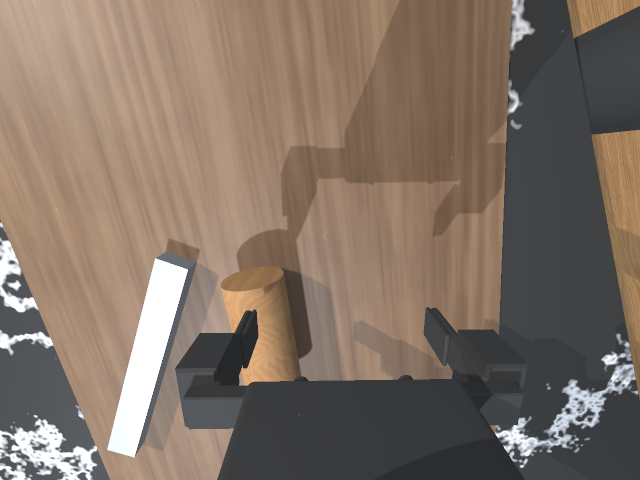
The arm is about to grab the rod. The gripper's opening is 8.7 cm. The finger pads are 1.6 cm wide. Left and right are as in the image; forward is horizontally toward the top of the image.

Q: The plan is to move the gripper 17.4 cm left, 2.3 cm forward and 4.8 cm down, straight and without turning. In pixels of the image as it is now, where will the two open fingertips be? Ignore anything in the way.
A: [8, 252] and [139, 251]

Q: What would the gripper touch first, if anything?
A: The rod
